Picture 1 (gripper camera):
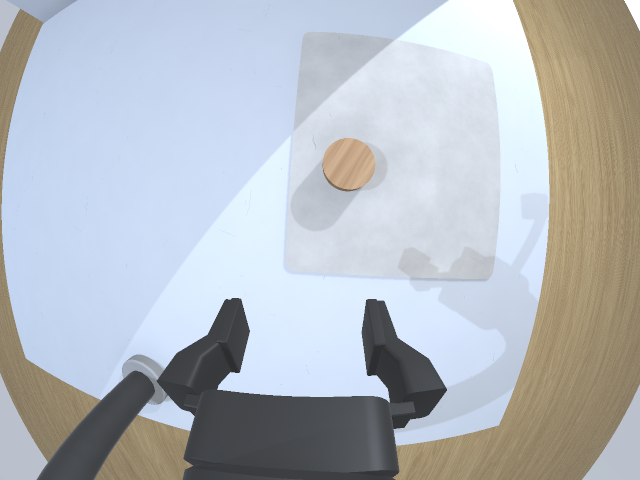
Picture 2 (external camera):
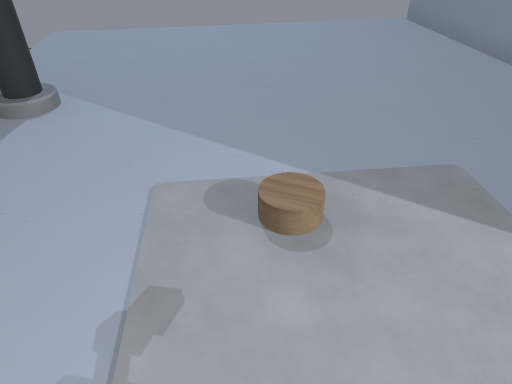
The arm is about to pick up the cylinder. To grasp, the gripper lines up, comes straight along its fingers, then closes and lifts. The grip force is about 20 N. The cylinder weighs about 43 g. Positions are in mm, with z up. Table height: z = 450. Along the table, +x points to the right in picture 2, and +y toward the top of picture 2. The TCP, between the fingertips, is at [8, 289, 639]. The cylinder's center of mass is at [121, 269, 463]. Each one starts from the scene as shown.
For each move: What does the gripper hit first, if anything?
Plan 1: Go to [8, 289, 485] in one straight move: Nothing
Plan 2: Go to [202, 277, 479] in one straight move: Nothing
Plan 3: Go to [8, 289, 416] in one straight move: The table
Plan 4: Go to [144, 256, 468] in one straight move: The cylinder
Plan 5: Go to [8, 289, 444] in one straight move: The table
